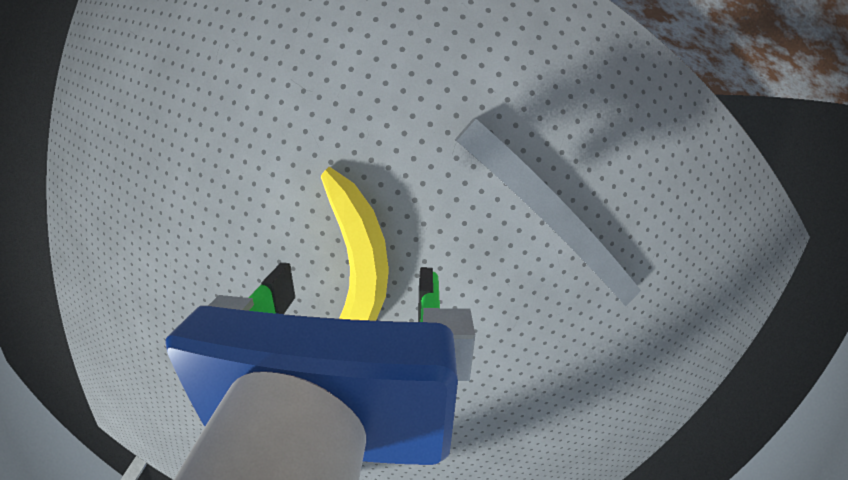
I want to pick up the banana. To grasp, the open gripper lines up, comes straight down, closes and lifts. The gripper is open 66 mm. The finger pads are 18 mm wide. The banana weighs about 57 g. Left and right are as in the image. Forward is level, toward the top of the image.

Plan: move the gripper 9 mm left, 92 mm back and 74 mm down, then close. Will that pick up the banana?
No

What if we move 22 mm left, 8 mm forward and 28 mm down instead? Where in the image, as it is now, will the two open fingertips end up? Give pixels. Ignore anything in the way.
[275, 246] and [381, 248]

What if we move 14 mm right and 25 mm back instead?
[324, 322] and [446, 327]

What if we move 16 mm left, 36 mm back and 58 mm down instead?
[309, 288] and [399, 292]

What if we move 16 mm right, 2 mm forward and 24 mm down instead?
[334, 259] and [450, 262]

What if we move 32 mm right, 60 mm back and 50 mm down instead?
[374, 325] and [467, 327]

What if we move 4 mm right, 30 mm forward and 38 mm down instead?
[317, 205] and [429, 206]

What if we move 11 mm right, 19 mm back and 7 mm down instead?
[320, 305] and [440, 310]

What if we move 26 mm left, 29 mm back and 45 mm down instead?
[288, 287] and [382, 292]
